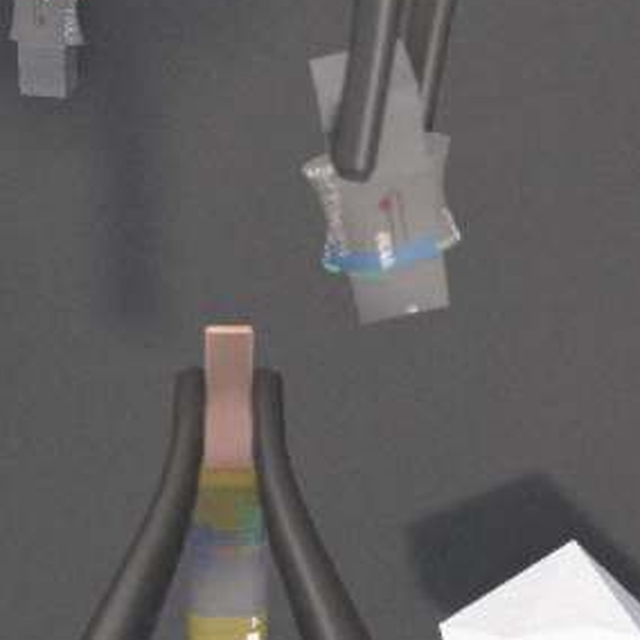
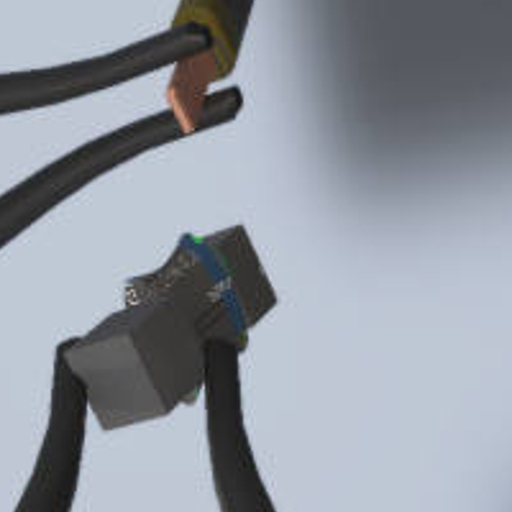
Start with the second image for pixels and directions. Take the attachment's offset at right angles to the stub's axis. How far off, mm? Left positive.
-15 mm
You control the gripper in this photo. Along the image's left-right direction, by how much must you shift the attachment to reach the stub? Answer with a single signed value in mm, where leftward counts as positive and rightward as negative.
+15 mm
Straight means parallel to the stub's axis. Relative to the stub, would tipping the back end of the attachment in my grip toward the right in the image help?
Yes
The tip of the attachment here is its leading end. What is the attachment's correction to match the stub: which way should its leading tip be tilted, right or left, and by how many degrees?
Left, 19.1 degrees
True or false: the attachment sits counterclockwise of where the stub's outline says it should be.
True.
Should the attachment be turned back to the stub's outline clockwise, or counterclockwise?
clockwise
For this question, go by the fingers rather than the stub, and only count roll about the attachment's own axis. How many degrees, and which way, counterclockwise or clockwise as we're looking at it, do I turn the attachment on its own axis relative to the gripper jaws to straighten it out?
29.3 degrees clockwise
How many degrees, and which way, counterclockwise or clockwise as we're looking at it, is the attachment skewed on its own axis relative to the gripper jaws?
29.3 degrees counterclockwise
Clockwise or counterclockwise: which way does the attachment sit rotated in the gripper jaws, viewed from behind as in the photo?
Counterclockwise
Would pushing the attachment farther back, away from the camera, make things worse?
Yes
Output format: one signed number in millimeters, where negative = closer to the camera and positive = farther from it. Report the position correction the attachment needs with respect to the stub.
-20
